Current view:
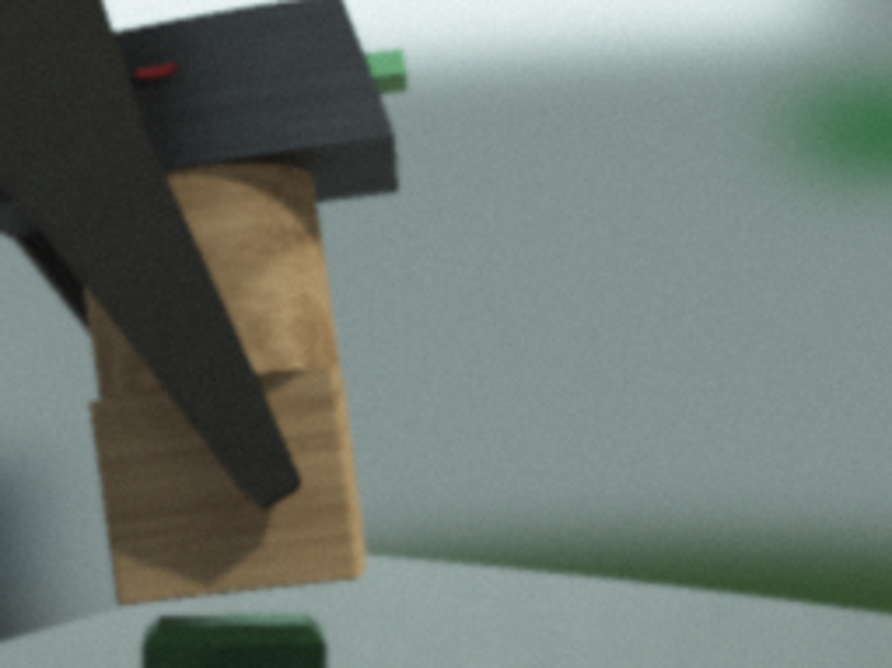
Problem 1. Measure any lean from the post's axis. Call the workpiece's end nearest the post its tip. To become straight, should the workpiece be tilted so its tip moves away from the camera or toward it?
It should be tilted so its tip moves away from the camera.
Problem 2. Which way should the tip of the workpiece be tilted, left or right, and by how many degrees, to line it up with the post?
Left, 6 degrees
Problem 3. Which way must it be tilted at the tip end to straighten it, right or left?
left
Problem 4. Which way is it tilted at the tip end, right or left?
right
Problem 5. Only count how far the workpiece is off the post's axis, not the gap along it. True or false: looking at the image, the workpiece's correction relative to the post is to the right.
False
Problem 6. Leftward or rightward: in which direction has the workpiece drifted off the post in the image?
Rightward
